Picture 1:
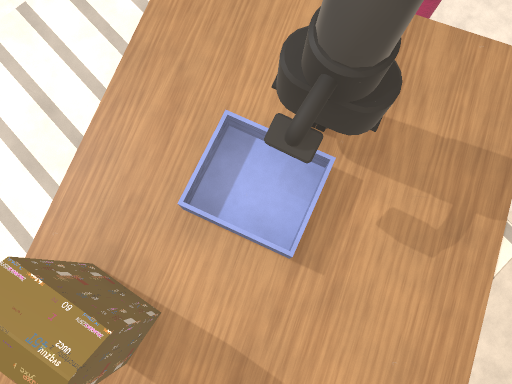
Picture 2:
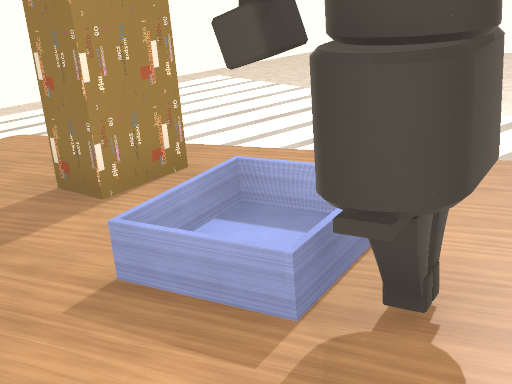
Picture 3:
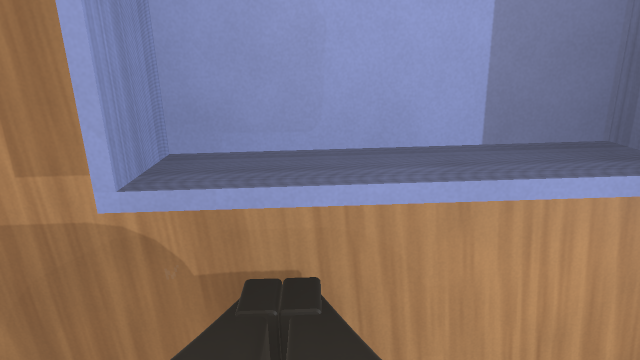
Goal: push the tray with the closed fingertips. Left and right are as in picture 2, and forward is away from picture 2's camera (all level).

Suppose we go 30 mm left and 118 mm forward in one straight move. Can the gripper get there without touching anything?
No.
